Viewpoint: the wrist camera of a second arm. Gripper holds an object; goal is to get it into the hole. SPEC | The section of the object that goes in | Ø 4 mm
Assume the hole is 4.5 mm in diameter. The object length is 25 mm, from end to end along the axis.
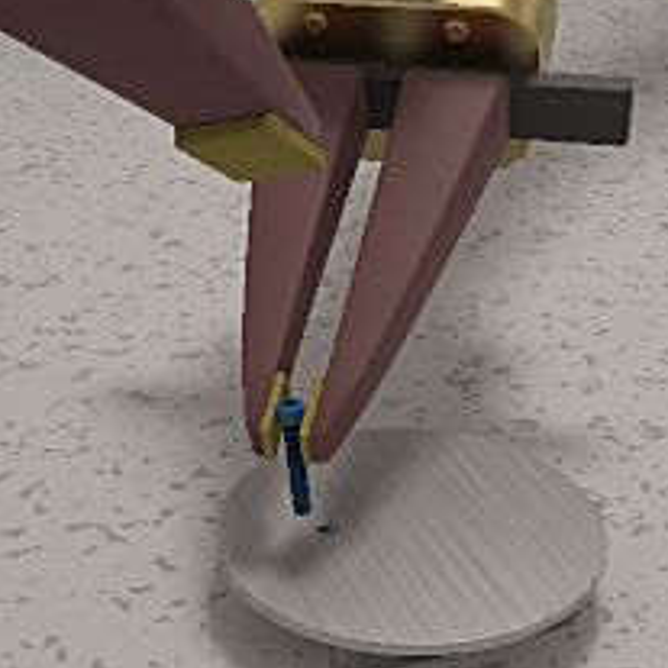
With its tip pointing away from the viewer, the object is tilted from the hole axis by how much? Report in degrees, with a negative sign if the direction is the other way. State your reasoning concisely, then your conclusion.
If it were straight, the object would be seen about 57° from end-on
It's seen about 59° from end-on
Its back end leans 59 - 57 = 2° away from the viewer, so its tip points toward the viewer
=> -2
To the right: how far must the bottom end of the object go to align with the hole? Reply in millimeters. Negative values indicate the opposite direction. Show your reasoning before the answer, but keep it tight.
Tip at (302, 511), hole at (327, 528)
Gap along the axis ≈ 6.3 mm
Pushed straight in, it lands at (303, 536)
Its miss has a component of 24.5 px to the left
Scale that way ≈ 4.68 px/mm
Offset = 24.5 / 4.68 = 5.2 mm
=> 5.2
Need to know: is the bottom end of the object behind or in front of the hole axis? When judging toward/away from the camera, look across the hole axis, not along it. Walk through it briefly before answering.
Tip at (302, 511), hole at (327, 528)
Gap along the axis ≈ 6.3 mm
Pushed straight in, it lands at (303, 536)
Its miss has a component of 7.6 px toward the viewer
Scale that way ≈ 2.61 px/mm
Offset = 7.6 / 2.61 = 2.9 mm
=> in front
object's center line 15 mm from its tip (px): (295, 448)
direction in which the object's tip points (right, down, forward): [0.08, 0.86, 0.50]
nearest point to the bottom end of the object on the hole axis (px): (327, 503)
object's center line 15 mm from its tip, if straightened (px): (301, 449)
